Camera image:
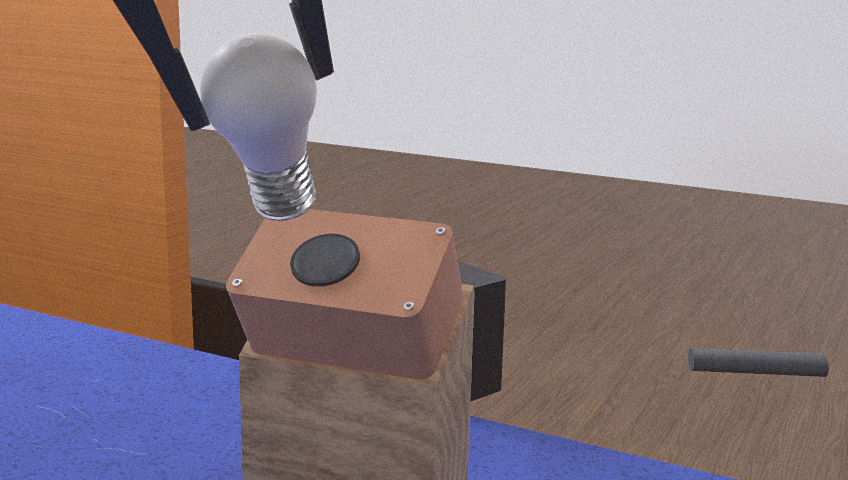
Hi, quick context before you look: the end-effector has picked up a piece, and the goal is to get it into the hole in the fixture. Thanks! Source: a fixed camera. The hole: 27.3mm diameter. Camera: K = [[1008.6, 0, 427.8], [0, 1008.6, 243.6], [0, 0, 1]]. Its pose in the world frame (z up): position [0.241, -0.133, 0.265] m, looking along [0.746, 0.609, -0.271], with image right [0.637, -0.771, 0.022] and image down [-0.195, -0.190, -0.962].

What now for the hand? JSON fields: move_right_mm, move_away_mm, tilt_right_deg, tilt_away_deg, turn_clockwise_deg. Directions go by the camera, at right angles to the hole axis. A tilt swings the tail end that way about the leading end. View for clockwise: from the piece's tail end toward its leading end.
{"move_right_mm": 8.6, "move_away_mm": 1.4, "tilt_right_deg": -3, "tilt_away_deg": 0, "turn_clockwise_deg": 0}
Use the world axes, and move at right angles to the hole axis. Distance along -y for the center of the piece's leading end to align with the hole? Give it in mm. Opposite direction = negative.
+4
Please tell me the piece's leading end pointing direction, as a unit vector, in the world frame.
[0.41, 0.20, -0.89]
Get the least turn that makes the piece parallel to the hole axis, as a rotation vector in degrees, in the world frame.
[-1, -3, -1]
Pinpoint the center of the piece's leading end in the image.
(285, 201)
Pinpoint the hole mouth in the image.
(324, 257)
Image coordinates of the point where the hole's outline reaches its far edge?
(318, 238)
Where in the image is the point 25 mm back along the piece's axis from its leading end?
(273, 153)
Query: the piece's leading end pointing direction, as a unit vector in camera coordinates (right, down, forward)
[0.09, 0.74, 0.67]
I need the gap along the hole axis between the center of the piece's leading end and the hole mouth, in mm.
37
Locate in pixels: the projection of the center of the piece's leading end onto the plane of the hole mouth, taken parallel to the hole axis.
(306, 265)
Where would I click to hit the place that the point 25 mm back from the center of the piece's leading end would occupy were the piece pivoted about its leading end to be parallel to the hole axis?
(270, 154)
